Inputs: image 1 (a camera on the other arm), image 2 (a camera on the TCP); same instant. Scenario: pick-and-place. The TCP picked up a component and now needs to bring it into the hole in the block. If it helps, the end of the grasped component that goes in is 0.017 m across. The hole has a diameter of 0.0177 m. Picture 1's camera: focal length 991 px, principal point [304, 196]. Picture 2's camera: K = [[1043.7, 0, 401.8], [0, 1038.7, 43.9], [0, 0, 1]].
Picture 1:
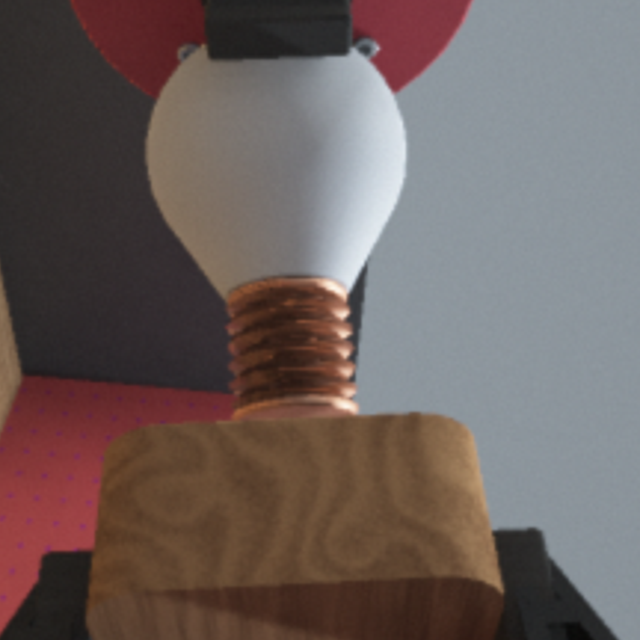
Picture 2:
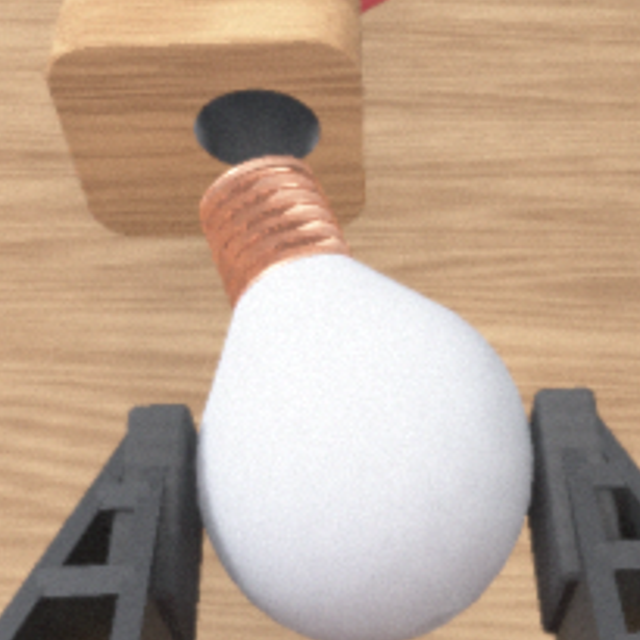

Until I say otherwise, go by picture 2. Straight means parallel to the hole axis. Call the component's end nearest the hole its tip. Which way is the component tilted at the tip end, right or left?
Left
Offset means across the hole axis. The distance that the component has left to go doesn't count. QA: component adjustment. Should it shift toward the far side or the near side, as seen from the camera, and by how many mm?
Near side, 2.8 mm
